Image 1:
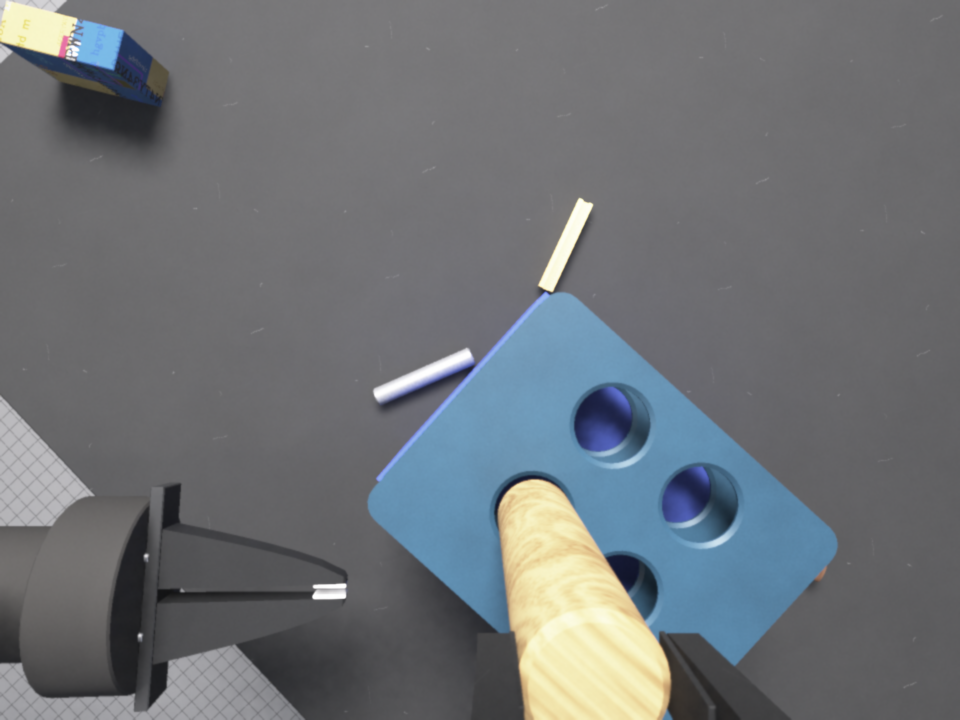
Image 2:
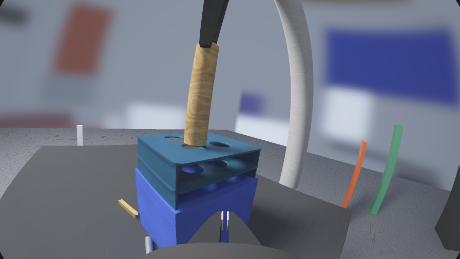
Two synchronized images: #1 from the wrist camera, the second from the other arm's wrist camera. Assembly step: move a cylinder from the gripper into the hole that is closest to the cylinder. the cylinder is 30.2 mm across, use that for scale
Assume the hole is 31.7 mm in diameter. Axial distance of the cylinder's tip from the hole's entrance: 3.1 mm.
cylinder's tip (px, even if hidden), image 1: (534, 515)
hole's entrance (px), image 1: (532, 513)
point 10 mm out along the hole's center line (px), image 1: (534, 520)
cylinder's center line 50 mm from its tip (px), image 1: (548, 554)
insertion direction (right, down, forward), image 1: [0.00, -0.01, 1.00]
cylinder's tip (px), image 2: (194, 144)
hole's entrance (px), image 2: (194, 146)
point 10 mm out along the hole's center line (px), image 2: (195, 139)
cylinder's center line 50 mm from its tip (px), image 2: (198, 106)
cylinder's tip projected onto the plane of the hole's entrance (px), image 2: (194, 146)
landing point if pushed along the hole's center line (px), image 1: (534, 513)

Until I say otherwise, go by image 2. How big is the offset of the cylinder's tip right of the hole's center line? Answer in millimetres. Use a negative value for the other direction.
0.1

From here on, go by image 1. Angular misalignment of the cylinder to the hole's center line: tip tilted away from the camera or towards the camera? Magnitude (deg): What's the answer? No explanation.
0 degrees
